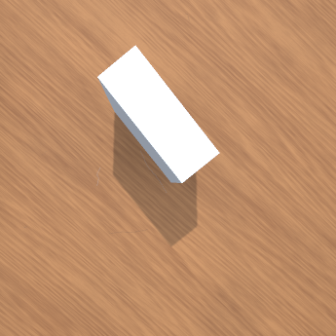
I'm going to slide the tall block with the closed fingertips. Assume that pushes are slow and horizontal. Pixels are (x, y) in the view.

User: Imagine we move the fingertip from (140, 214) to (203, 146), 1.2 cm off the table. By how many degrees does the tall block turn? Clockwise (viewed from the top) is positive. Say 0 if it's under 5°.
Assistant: -43
